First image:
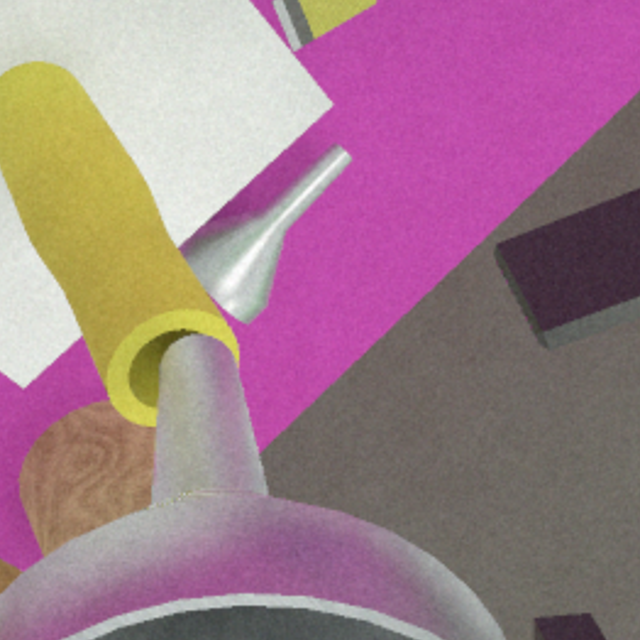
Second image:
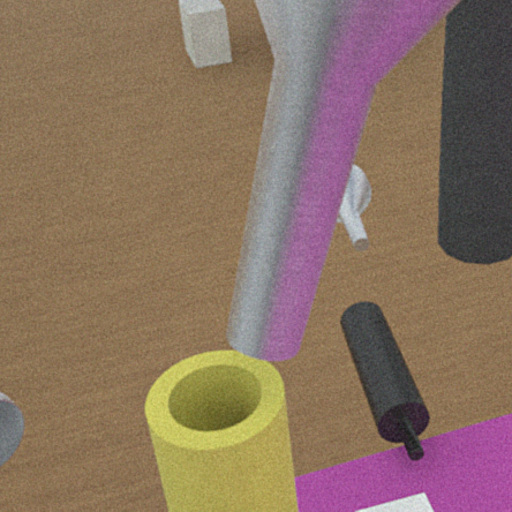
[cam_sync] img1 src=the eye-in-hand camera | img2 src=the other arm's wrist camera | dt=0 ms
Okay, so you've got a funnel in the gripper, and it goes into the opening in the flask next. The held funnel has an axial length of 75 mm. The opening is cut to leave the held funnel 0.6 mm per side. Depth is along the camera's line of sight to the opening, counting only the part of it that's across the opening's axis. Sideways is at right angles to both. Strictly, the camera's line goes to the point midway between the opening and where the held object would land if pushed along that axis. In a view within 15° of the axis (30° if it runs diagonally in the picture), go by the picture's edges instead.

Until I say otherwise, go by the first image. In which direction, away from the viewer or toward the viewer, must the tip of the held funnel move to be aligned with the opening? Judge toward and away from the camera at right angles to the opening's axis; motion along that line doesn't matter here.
away
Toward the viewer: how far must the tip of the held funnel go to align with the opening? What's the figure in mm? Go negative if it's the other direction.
-8.7
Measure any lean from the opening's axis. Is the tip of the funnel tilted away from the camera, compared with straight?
Yes
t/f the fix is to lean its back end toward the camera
false
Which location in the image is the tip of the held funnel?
(198, 370)
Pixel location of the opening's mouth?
(174, 369)
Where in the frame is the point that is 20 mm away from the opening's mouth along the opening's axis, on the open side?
(220, 456)
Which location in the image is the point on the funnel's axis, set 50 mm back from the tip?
(220, 623)
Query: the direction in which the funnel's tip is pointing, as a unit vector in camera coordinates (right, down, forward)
[-0.02, -0.26, 0.97]
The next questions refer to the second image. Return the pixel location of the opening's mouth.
(215, 396)
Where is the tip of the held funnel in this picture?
(262, 340)
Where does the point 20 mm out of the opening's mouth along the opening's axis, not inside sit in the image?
(196, 289)
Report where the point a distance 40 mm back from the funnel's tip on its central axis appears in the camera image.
(329, 59)
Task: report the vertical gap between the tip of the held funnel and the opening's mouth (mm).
12.9 mm
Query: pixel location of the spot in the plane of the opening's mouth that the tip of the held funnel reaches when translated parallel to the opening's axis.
(271, 408)
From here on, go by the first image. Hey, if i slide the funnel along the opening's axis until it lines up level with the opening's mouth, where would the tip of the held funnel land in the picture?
(169, 319)
